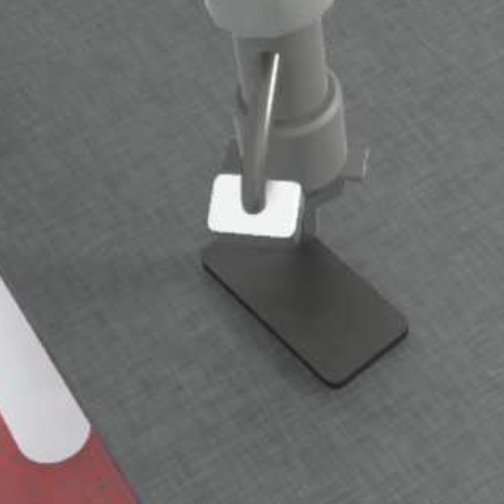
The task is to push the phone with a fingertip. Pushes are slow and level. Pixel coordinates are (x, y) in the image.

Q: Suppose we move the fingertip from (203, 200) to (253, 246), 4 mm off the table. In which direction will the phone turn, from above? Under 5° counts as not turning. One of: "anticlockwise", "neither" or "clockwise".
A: neither
